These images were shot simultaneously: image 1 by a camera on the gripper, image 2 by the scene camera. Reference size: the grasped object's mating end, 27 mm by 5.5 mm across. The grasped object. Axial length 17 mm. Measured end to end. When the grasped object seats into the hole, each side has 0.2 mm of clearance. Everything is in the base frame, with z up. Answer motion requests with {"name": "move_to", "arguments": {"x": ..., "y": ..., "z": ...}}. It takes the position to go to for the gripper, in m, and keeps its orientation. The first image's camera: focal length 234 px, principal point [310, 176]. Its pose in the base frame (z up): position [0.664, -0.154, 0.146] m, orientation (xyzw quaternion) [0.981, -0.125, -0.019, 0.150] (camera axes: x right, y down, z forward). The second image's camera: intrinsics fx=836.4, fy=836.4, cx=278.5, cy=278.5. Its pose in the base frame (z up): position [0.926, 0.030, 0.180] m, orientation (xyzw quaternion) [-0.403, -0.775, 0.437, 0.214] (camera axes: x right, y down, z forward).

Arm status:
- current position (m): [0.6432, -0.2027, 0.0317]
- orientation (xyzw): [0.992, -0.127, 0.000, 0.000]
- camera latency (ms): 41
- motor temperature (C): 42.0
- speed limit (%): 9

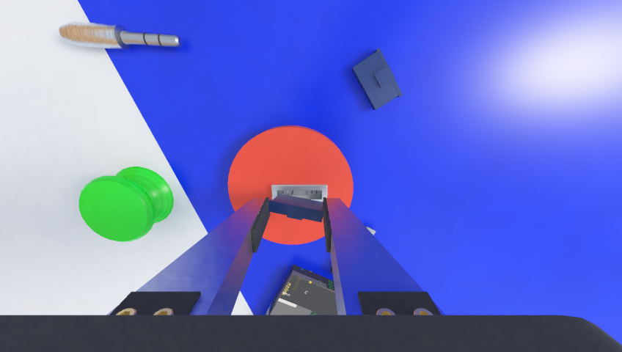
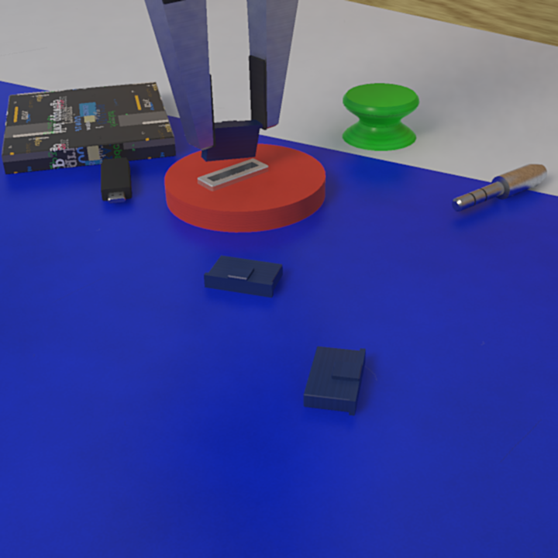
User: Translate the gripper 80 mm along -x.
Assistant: {"name": "move_to", "arguments": {"x": 0.5632, "y": -0.2027, "z": 0.0317}}
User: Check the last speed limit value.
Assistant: 9%
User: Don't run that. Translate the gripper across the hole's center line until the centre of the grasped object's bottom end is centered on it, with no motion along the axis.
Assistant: {"name": "move_to", "arguments": {"x": 0.6424, "y": -0.2008, "z": 0.0317}}
